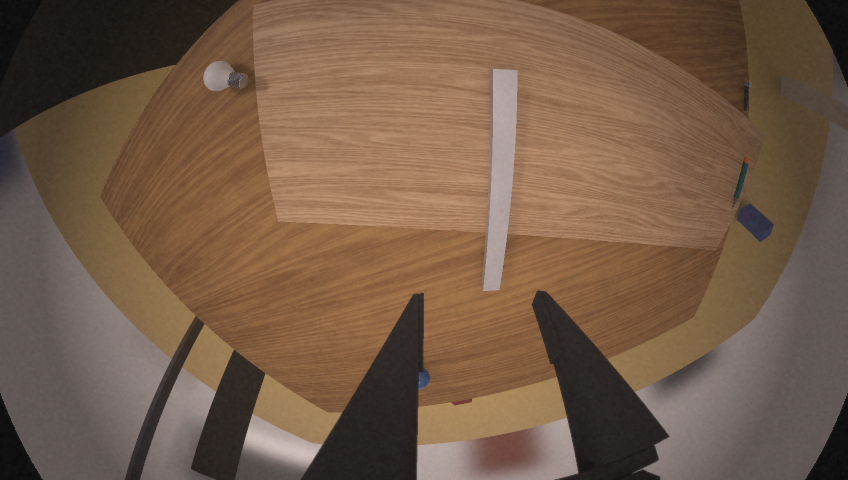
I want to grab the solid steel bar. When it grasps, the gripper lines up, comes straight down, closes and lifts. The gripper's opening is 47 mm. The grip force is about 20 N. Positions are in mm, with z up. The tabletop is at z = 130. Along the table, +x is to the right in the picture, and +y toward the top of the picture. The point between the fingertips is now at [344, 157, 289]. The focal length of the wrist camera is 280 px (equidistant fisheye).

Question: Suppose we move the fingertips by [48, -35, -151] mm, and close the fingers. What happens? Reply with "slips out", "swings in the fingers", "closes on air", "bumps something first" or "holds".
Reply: holds

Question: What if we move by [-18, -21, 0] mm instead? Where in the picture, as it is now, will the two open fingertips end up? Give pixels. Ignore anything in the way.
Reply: [384, 329] and [485, 328]

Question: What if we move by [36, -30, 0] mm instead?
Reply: [496, 338] and [577, 331]

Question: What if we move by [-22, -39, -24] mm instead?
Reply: [386, 312] and [468, 313]

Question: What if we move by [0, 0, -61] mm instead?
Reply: [424, 219] and [504, 220]

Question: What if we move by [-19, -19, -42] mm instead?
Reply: [391, 266] and [473, 266]

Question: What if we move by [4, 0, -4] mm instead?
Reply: [433, 293] and [540, 290]

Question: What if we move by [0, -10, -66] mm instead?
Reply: [424, 228] and [499, 229]

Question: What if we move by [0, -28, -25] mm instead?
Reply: [424, 300] and [509, 298]
